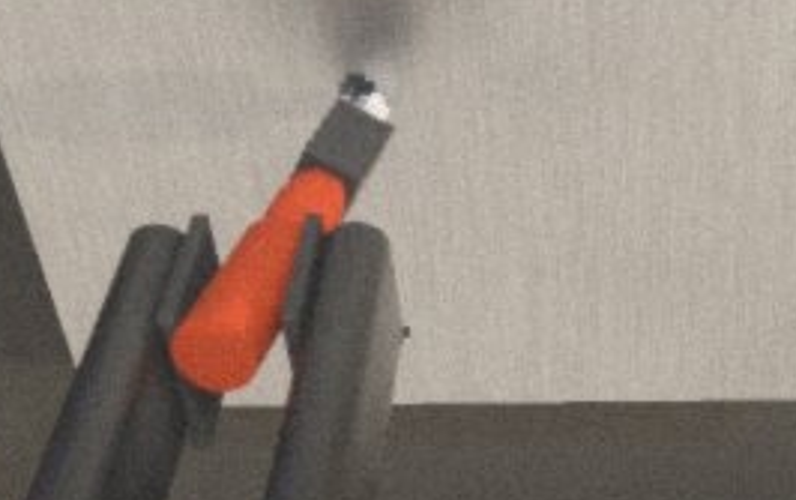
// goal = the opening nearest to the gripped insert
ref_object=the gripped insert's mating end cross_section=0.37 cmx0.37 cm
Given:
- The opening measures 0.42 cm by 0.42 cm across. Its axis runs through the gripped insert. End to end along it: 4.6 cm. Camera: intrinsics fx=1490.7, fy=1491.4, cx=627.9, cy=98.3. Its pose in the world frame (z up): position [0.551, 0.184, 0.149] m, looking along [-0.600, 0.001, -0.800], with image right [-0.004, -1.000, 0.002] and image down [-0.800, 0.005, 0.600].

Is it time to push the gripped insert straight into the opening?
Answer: Not yet. Tilt the gripped insert's rear end 11° right and 4° to the far side, pivoting on its tip. Twist it 28° counterclockwise, as seen from its rear end. Shift the gripped insert 2 mm left and 1 mm to the near side. Then slide it straight in.
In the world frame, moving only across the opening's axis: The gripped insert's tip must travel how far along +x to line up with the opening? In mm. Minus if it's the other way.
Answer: 2
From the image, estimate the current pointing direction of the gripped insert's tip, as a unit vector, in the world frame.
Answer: [-0.13, -0.17, -0.98]
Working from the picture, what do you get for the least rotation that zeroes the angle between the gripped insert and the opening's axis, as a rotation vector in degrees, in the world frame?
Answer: [10, -7, 0]
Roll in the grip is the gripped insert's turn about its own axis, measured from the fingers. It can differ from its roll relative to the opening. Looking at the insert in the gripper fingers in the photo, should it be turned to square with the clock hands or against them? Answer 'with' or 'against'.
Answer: against
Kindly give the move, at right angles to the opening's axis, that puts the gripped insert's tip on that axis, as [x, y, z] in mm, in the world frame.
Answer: [2.1, 1.9, 0.0]
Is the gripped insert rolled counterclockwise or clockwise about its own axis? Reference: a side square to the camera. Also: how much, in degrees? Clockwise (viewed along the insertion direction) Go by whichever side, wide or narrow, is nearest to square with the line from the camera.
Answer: Unclear from this view: somewhere between 12° clockwise and 16° counterclockwise. A closer look or another angle would help.
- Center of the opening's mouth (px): [356, 88]
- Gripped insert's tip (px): [374, 106]
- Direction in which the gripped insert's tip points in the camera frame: [0.17, -0.48, 0.86]
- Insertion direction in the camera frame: [0.00, -0.60, 0.80]
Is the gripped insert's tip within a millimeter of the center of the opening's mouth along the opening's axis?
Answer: Yes
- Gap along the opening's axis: 1 mm
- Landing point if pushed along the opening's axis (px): [374, 103]
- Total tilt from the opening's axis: 12°
